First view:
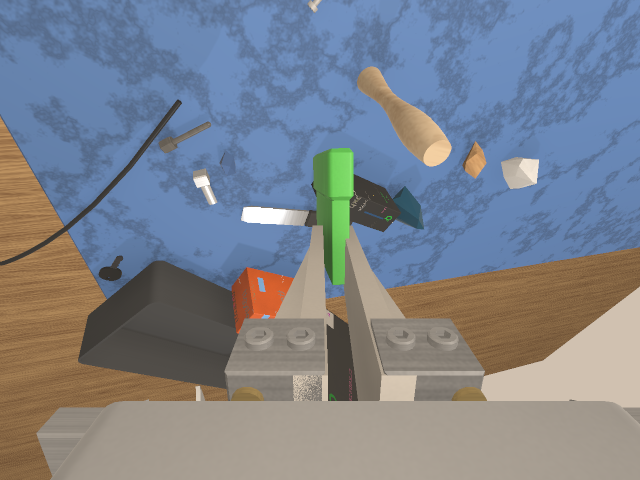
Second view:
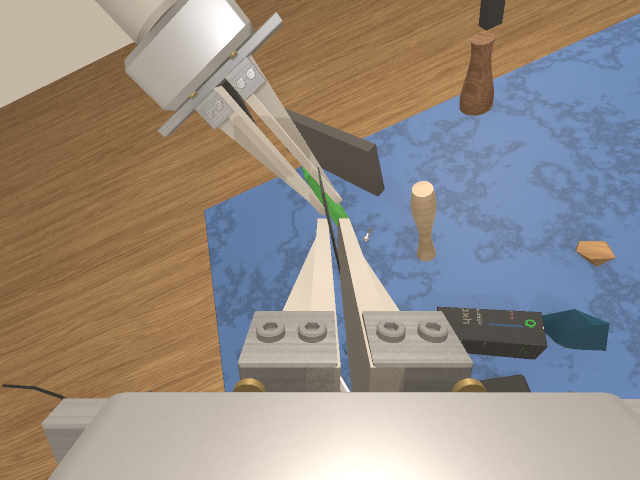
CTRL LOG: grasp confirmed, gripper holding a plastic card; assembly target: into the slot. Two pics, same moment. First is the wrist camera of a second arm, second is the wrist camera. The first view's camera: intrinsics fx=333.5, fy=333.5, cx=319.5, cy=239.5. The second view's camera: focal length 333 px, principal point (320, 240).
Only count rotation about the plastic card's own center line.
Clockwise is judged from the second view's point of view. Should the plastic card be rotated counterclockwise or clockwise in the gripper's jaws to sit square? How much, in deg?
13 degrees clockwise
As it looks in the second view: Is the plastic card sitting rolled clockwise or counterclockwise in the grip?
Counterclockwise
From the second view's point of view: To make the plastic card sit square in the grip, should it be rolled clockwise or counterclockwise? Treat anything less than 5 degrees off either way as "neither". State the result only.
Clockwise
